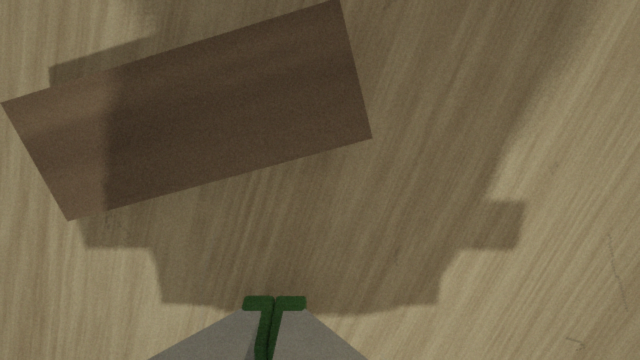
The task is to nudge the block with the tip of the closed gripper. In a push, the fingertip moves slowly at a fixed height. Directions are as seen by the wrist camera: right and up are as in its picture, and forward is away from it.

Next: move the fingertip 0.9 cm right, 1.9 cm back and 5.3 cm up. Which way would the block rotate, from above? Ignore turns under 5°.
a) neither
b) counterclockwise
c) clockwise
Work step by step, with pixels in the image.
The push goes from (276, 317) to (311, 71).
In the image, it goes mostly up.
The center of mass is at (200, 114).
The push's line passes right of the center of mass.
Pushing up, right of the center of mass, turns it counterclockwise.
Answer: b
